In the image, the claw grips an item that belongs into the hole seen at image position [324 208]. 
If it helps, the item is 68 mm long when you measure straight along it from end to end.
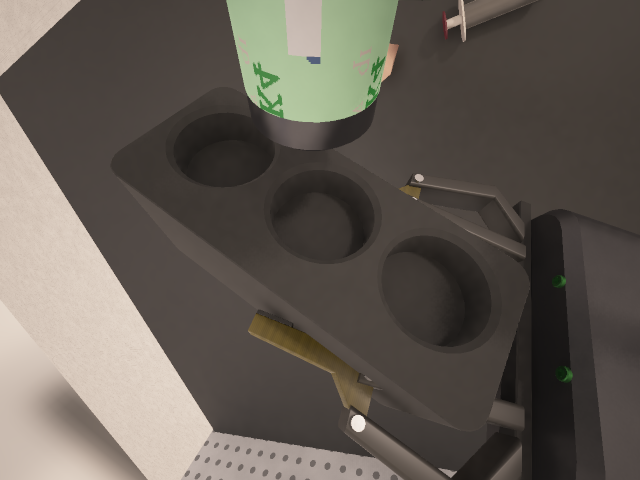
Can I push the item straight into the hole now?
No. Tilt the item's tail end 6 degrees right and 5 degrees closer to the camera, pivoting on its leading end. Move the item 9 mm right and 17 mm closer to the camera. Then push it straight in.
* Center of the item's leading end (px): x=312, y=114
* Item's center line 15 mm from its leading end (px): x=312, y=60
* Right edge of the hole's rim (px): x=376, y=217
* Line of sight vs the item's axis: 56 degrees
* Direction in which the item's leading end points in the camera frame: [-0.02, 0.52, 0.85]
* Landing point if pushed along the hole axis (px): x=307, y=165
